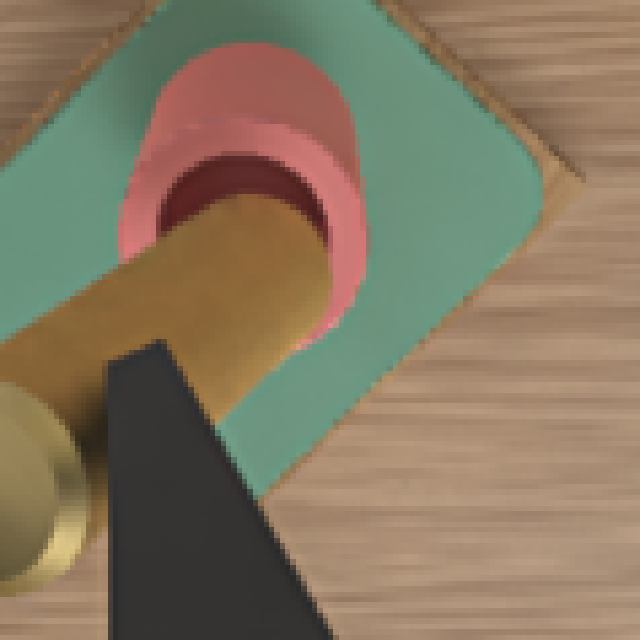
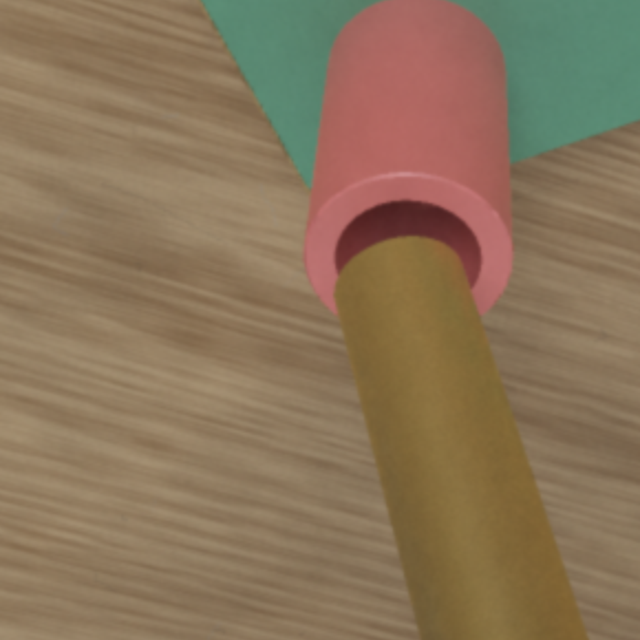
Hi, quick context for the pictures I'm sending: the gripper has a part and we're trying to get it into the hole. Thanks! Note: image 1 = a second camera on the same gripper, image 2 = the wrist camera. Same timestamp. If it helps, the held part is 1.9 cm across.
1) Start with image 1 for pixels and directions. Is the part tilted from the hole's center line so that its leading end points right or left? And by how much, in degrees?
16° right

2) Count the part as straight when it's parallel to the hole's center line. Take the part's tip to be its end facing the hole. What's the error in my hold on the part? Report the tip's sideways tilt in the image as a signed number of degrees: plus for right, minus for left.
16°

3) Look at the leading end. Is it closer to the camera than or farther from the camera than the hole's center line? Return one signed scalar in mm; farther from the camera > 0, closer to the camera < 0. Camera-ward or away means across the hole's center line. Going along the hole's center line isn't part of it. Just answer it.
2

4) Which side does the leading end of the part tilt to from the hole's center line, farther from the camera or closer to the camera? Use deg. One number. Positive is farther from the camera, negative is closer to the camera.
0
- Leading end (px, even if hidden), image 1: [260, 268]
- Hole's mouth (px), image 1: [242, 239]
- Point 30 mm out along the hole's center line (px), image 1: [234, 310]
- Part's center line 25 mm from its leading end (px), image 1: [194, 321]
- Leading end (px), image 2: [396, 275]
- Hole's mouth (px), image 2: [408, 260]
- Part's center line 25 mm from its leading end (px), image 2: [435, 406]
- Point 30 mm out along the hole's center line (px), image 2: [401, 397]
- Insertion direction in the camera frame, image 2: [-0.01, -0.56, 0.83]
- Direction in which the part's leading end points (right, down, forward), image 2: [-0.25, -0.65, 0.71]
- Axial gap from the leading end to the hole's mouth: 7 mm
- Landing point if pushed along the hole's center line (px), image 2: [397, 246]
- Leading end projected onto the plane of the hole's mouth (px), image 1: [261, 253]

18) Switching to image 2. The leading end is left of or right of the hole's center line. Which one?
Left

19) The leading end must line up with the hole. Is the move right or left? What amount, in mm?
2 mm right
